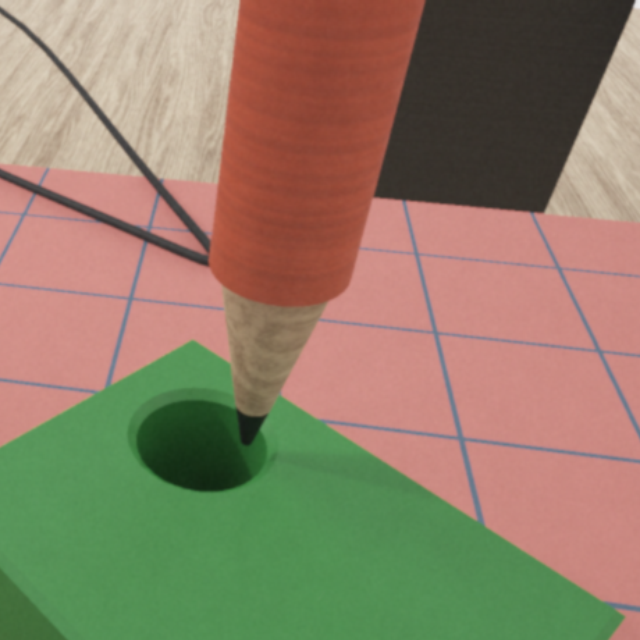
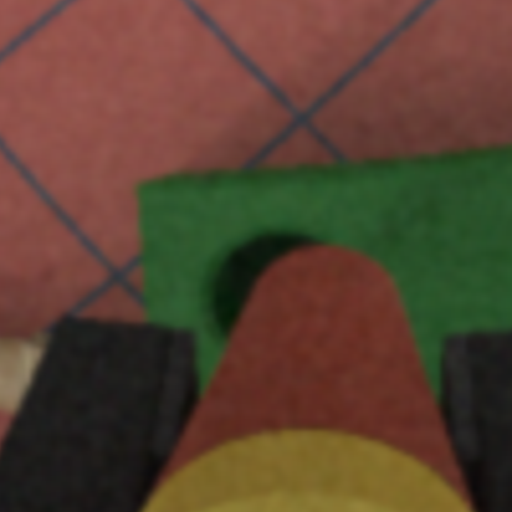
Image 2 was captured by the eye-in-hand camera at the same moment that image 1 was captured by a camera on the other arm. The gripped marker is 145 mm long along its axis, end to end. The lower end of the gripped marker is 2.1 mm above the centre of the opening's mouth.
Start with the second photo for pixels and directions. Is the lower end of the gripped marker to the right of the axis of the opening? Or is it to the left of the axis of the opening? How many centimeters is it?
0.66 cm right
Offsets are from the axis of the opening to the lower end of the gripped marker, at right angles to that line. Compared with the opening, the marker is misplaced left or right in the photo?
Right
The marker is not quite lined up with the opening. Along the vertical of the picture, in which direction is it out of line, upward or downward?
Upward
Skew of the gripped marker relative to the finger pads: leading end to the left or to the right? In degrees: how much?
0.1° left
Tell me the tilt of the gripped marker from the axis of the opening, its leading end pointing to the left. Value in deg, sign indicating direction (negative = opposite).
0.1
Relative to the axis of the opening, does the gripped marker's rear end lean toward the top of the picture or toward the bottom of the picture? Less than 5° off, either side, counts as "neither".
neither
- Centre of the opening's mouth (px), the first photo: [202, 436]
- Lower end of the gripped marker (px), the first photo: [246, 441]
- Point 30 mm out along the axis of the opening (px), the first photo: [223, 285]
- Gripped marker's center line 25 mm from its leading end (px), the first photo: [269, 316]
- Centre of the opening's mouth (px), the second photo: [284, 300]
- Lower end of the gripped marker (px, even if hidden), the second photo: [328, 282]
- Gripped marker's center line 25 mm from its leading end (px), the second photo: [326, 306]
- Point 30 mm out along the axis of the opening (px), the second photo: [274, 331]
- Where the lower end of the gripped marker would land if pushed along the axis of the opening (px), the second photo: [328, 280]
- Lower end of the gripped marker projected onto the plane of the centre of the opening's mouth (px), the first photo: [244, 450]
